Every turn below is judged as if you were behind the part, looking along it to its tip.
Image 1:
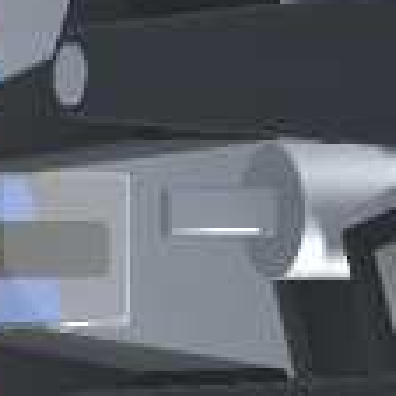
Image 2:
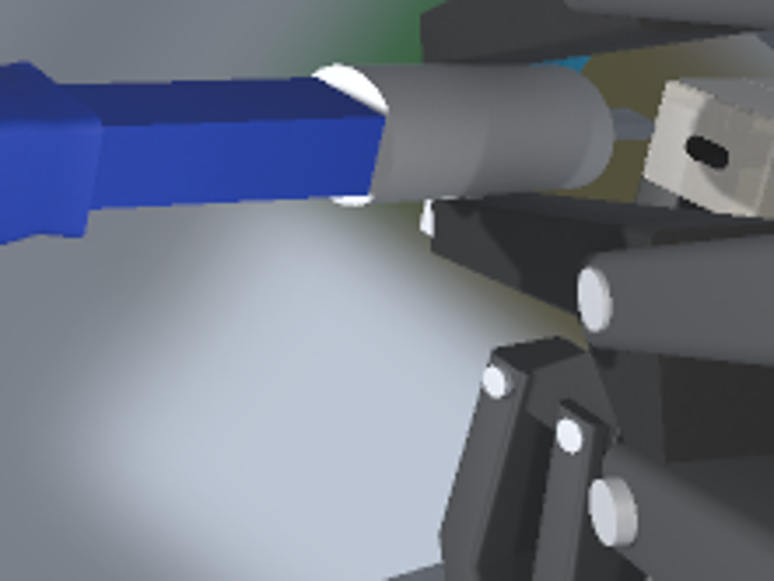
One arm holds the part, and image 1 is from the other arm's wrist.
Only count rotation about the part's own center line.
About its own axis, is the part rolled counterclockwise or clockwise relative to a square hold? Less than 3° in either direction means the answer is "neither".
Clockwise
